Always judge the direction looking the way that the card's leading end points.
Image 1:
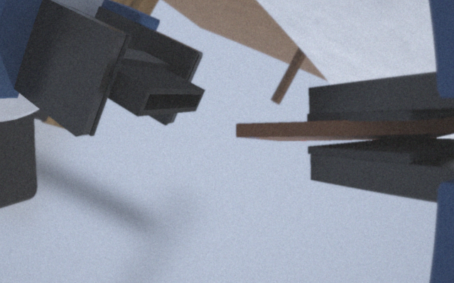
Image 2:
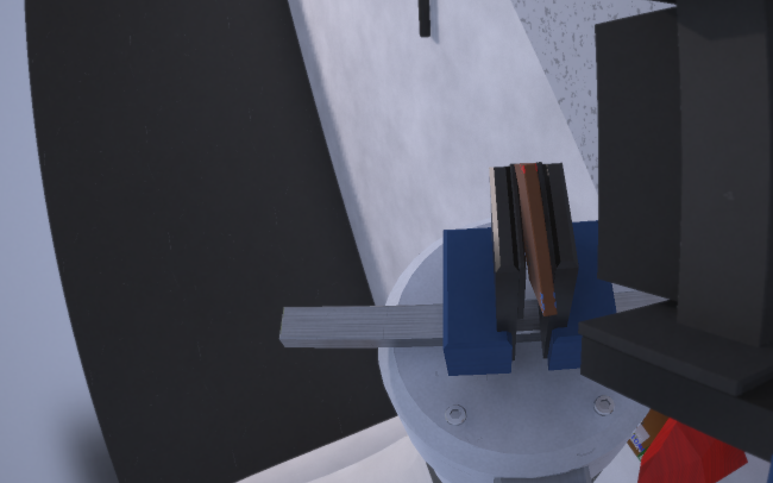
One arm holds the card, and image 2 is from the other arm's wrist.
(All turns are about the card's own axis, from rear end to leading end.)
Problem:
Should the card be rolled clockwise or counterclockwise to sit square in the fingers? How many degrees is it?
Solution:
Counterclockwise, 5°
